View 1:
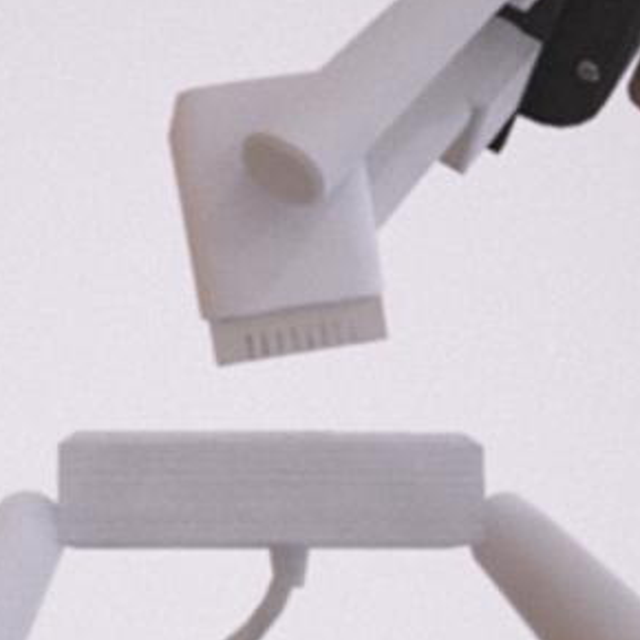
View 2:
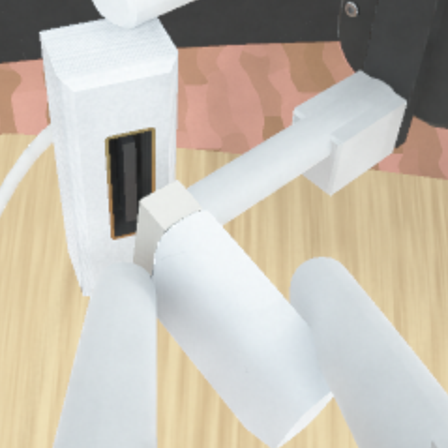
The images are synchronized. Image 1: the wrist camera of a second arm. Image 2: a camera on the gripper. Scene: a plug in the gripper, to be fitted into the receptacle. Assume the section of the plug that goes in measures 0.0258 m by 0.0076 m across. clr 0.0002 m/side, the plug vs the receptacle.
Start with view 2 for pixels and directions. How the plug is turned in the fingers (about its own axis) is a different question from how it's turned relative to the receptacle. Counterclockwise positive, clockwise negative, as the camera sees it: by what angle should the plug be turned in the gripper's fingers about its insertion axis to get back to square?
7°
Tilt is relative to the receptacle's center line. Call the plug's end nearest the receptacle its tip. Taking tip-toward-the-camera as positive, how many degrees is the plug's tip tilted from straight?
15 degrees
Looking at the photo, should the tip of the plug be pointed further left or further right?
It should be pointed further right.
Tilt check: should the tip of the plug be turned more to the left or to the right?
right
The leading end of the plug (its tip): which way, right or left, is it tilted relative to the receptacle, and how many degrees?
Left, 16°
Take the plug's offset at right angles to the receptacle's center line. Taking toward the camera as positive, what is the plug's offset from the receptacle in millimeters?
2.2 mm
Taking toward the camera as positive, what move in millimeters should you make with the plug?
-2.2 mm
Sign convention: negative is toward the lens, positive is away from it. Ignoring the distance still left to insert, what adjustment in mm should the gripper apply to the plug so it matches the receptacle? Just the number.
2.2
